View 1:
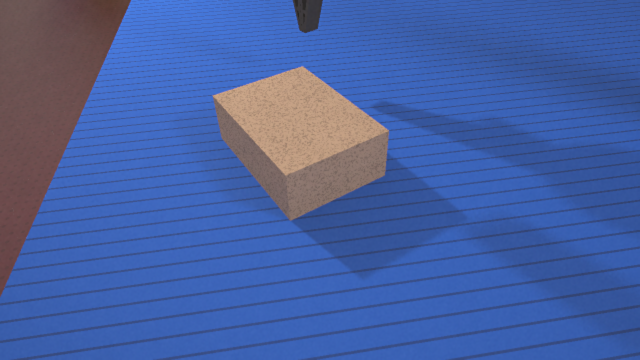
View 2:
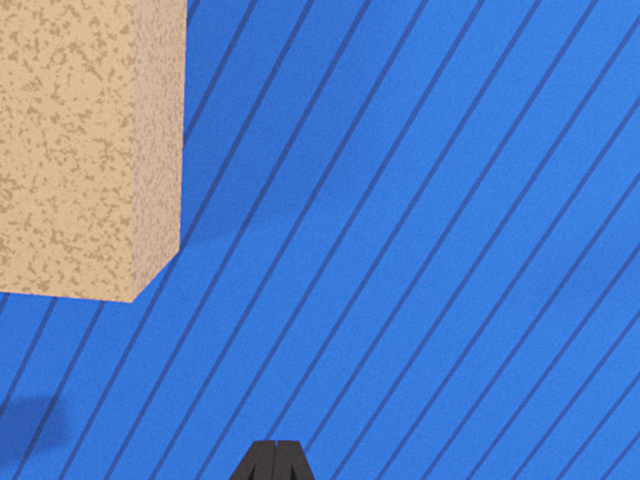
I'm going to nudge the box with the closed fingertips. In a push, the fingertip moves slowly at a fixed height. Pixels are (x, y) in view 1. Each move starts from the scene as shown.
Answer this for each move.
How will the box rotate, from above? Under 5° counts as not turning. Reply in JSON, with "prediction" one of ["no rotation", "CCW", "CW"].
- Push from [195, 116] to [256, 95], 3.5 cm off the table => {"prediction": "CW"}
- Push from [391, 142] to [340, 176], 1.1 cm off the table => {"prediction": "CW"}
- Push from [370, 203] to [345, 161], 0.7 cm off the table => {"prediction": "CCW"}
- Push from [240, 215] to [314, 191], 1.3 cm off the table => {"prediction": "CCW"}
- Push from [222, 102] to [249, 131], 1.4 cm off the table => {"prediction": "CCW"}
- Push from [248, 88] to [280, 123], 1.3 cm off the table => {"prediction": "no rotation"}
